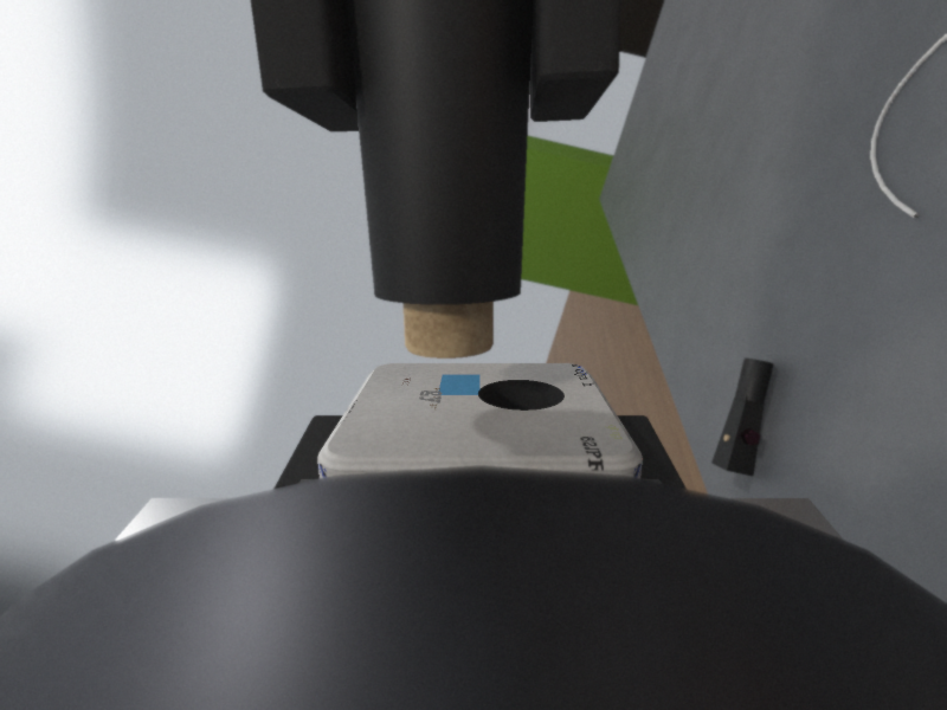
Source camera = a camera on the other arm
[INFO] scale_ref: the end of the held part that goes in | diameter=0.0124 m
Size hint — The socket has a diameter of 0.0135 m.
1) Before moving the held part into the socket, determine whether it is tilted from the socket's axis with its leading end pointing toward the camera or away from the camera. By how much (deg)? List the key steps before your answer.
If it were straight, the held part would be seen about 74° from end-on
It's seen about 76° from end-on
Its tail end leans 76 - 74 = 2° away from the camera, so its leading end points toward the camera
Answer: toward, 2°
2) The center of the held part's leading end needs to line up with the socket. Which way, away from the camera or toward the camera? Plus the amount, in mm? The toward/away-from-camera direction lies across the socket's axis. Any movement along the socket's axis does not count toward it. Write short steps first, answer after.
Leading end at [449, 347], socket at [521, 393]
Gap along the axis ≈ 9.1 mm
Pushed straight in, it lands at [450, 407]
Its miss has a component of 13.6 px toward the camera
Scale that way ≈ 2.42 px/mm
Offset = 13.6 / 2.42 = 5.6 mm
Answer: away, 5.6 mm
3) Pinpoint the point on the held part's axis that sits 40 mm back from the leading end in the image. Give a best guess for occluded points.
[441, 19]
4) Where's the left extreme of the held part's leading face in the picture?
[408, 347]
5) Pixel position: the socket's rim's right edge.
[564, 394]
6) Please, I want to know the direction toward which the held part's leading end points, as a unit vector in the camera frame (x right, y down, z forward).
[0.01, 0.96, 0.29]
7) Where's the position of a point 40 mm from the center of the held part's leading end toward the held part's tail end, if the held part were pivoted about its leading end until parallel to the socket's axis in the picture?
[443, 17]
